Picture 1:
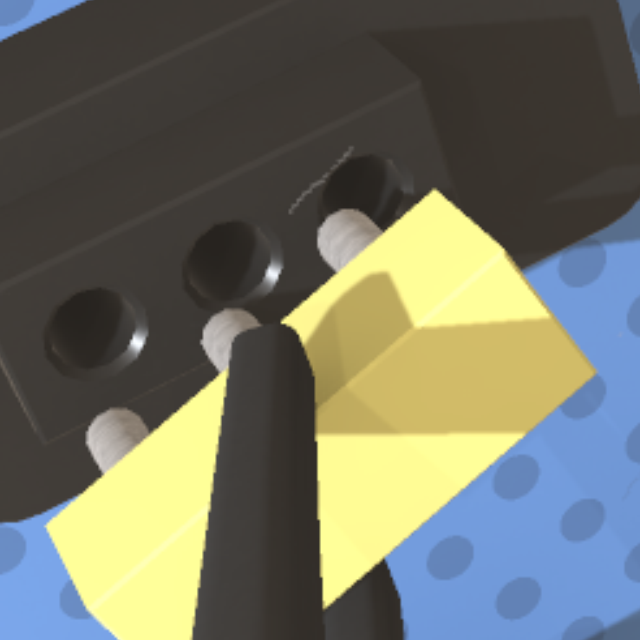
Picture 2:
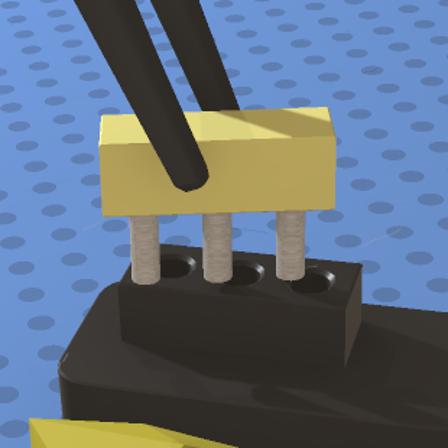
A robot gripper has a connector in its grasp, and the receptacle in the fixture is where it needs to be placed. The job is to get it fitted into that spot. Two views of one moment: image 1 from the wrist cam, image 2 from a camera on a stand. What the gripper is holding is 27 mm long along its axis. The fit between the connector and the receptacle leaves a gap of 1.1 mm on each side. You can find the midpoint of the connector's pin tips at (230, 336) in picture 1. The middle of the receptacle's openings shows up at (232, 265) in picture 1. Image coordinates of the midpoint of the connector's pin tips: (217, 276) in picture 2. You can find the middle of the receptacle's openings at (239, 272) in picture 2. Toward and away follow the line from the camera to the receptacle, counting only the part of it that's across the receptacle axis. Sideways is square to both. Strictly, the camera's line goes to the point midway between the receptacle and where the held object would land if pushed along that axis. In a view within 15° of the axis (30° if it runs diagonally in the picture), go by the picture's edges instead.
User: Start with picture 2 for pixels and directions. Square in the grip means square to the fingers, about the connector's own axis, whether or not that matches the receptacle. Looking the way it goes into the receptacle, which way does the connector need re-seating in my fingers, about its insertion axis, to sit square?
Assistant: Clockwise
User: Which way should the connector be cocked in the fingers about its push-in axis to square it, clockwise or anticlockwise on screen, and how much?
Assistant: clockwise, 16°
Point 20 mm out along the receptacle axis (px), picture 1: (324, 382)
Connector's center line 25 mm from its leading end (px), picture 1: (339, 476)
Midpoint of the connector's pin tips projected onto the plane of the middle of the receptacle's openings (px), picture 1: (223, 326)
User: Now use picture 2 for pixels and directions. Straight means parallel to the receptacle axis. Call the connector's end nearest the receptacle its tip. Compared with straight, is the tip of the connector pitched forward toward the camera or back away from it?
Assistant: The tip is pitched forward toward the camera.
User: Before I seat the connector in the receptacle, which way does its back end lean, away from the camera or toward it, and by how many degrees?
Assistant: Away from the camera, by 4 degrees.
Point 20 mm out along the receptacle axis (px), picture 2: (236, 167)
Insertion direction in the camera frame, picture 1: [-0.37, -0.43, 0.82]
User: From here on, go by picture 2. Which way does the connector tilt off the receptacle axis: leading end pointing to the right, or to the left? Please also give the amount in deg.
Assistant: Left, 1 deg
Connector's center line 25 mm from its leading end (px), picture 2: (215, 137)
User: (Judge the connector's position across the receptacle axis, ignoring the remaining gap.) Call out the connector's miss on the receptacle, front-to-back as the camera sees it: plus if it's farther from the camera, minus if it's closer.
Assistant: -3.9 mm
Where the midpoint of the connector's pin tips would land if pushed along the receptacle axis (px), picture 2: (218, 285)
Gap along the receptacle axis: 1.8 mm
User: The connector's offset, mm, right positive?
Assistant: -3.7 mm
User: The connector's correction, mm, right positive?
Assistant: 3.7 mm
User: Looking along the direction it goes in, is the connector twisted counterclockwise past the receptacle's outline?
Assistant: Yes.
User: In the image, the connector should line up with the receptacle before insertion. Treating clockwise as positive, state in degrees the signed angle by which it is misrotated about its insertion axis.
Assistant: -16°
